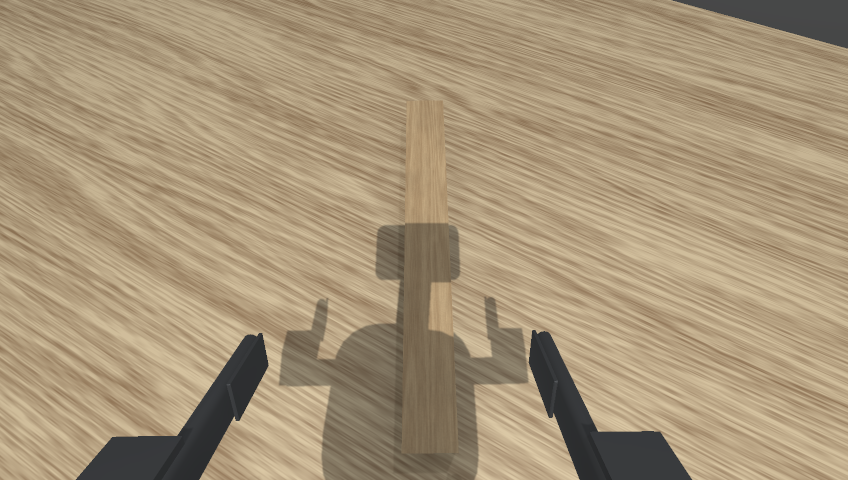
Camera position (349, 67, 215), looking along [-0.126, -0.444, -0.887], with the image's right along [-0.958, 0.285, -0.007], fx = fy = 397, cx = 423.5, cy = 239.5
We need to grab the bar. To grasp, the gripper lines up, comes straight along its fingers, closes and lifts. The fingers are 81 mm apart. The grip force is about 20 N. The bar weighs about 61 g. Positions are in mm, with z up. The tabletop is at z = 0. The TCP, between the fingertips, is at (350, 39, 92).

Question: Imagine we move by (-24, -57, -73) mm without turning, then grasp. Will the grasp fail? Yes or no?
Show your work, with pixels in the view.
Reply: Open fingertips: (347, 263) and (497, 262)
Their height above the table: 19 mm
Way in: clear.
The fingers overlap it by 8 mm from their tips.
Width at the pads: 24 mm
Once gripped, the pads press on it head-on.
Weight: about 61 g
Center of mass: (426, 245)
The pads can hold that.
Answer: No
